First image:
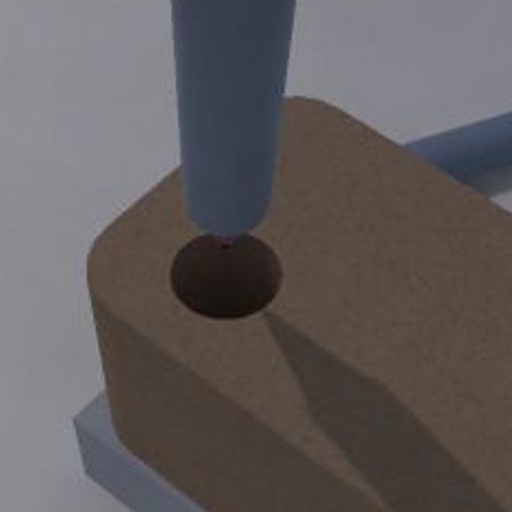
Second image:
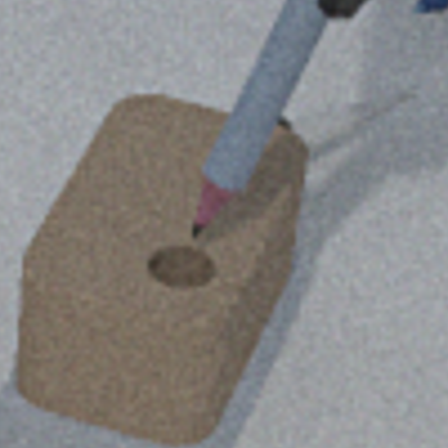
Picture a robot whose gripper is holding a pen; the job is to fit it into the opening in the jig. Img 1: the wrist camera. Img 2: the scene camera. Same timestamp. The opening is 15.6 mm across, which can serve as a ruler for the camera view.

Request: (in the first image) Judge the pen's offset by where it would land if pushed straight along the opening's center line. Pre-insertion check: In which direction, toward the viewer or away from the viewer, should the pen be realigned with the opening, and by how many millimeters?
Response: Away from the viewer, 2 mm
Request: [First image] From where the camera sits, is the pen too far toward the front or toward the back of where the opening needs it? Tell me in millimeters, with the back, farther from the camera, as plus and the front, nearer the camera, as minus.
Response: -2 mm
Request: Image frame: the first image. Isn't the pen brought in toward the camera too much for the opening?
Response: Yes
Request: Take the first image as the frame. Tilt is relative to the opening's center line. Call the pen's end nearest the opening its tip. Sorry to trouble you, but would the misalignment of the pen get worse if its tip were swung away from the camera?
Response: Yes
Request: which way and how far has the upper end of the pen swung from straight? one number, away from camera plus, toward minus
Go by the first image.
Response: -21°
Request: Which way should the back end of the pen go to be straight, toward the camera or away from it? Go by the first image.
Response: Away from the camera, by 21°.
